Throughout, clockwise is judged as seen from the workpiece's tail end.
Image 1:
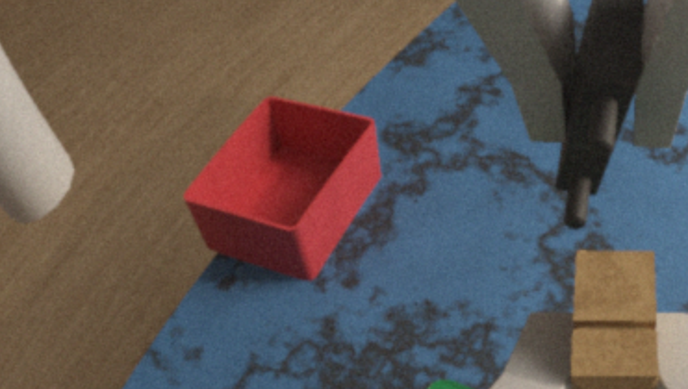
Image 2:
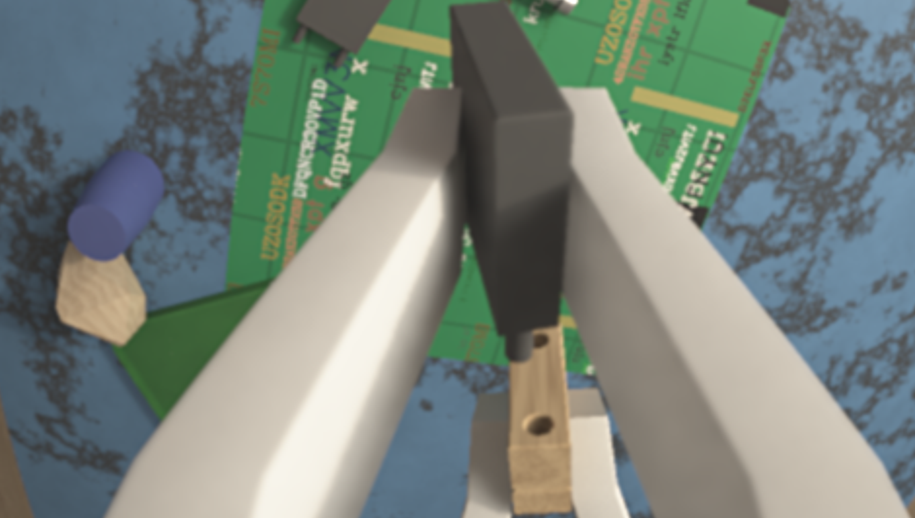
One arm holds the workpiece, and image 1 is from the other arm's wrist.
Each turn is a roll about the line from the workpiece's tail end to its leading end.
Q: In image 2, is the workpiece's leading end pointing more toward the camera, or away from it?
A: away

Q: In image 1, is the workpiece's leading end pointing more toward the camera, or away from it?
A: toward

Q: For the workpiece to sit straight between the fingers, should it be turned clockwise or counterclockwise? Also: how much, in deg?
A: clockwise, 13°
